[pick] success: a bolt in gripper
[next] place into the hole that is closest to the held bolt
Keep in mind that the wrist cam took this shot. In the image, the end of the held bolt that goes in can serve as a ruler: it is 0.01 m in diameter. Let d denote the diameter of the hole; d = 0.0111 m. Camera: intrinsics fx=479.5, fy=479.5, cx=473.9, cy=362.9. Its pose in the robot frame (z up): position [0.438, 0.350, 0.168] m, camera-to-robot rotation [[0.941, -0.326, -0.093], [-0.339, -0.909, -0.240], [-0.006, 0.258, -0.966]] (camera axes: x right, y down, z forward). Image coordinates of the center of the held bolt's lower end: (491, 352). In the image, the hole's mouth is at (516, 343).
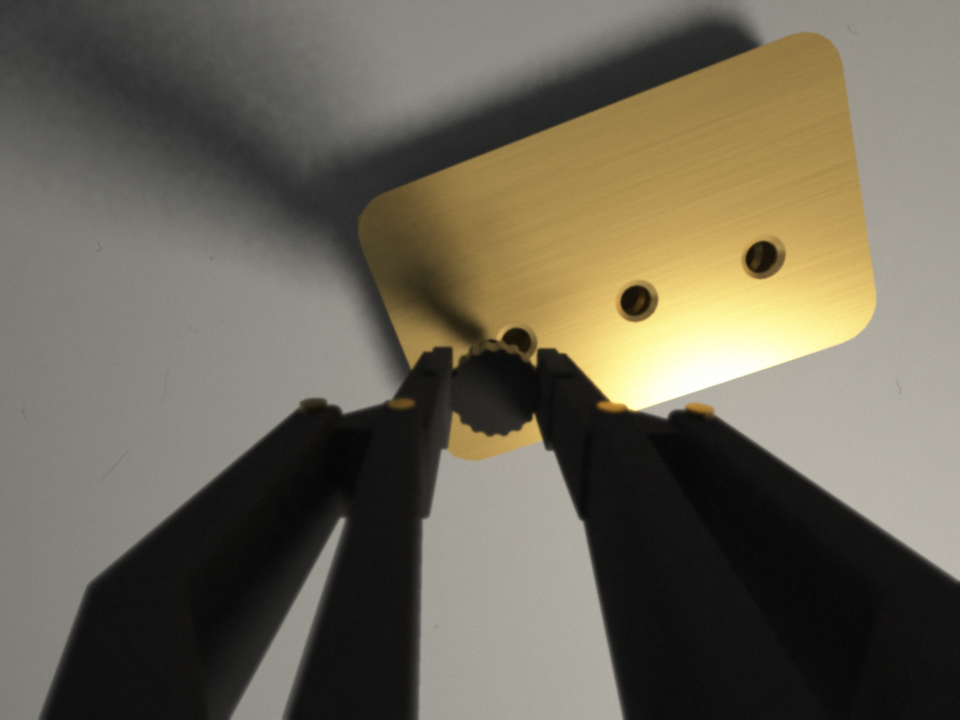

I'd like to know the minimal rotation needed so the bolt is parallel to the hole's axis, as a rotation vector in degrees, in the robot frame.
[0, 0, 0]
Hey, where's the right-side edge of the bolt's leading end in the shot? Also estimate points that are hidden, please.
(505, 352)
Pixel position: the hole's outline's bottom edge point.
(516, 358)
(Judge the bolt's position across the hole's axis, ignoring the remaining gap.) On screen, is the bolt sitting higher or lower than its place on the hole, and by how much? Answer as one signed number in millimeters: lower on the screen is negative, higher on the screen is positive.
-1.5 mm
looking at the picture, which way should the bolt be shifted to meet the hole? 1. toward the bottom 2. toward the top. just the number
2
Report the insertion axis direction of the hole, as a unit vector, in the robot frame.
[0.00, 0.00, -1.00]
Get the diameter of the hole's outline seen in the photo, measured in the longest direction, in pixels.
31
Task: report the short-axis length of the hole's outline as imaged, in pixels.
30
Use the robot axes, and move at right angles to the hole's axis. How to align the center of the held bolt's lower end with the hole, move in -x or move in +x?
+x
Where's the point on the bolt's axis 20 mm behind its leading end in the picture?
(492, 367)
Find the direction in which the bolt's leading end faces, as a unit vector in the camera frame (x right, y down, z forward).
[0.01, -0.26, 0.97]
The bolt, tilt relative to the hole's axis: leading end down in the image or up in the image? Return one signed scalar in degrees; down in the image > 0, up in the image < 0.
0
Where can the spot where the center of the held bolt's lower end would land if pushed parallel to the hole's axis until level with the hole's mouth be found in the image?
(490, 347)
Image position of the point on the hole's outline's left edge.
(501, 343)
